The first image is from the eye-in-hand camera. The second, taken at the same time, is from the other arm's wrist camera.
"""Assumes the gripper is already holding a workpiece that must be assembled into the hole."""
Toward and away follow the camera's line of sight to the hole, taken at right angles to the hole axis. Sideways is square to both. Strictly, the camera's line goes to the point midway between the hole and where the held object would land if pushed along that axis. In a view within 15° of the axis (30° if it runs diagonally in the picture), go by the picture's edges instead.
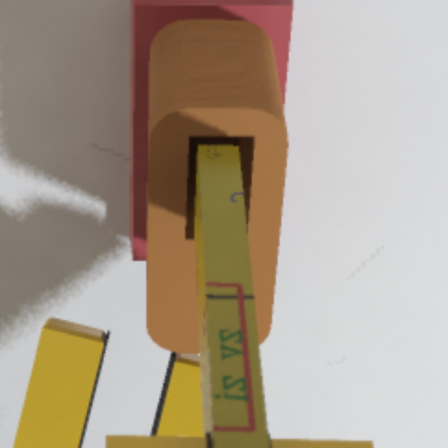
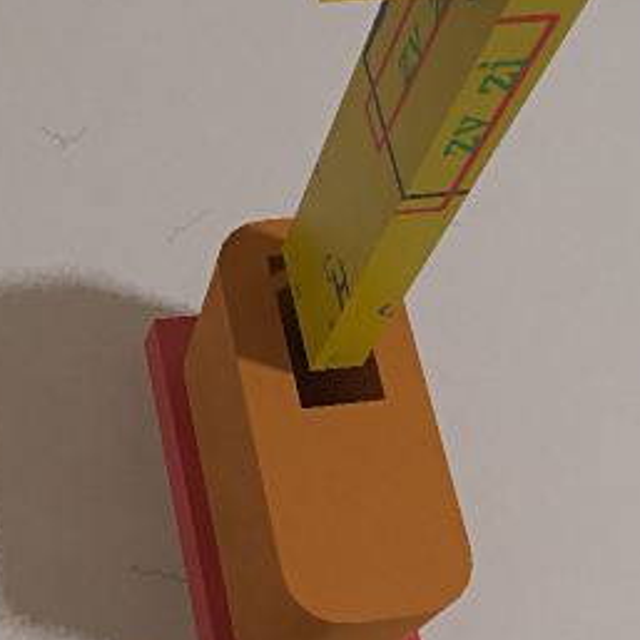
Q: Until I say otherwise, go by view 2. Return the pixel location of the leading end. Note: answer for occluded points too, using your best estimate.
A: (320, 307)
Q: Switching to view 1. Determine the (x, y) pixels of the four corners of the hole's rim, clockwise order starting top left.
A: (189, 135), (255, 136), (247, 240), (185, 239)
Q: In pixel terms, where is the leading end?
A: (215, 187)
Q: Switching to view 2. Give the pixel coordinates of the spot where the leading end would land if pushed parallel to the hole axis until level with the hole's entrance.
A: (316, 314)
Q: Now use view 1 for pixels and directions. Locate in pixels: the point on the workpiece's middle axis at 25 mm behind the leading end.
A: (222, 284)
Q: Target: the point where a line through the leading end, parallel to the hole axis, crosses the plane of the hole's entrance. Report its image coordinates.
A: (215, 181)
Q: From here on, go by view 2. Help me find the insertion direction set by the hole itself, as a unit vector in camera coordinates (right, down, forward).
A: [-0.09, 0.39, 0.92]
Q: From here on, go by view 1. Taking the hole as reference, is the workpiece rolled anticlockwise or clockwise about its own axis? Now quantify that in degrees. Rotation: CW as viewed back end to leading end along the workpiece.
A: 0°
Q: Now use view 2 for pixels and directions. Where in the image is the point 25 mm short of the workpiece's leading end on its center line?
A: (377, 194)
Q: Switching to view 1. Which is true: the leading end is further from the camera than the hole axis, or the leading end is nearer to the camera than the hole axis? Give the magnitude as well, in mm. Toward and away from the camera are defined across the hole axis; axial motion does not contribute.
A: 2 mm nearer
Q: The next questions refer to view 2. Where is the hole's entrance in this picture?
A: (325, 326)
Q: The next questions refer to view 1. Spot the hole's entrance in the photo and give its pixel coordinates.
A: (218, 189)
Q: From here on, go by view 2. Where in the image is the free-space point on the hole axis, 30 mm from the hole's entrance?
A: (396, 191)
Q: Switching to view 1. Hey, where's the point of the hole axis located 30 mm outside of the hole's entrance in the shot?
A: (227, 307)
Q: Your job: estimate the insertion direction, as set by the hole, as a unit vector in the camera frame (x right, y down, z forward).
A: [0.05, -0.58, 0.82]
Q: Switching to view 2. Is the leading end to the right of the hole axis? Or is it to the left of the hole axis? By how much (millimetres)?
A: 2 mm left
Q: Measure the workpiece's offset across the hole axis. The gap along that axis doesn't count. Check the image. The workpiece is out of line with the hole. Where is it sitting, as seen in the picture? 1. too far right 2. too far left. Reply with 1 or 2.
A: 2
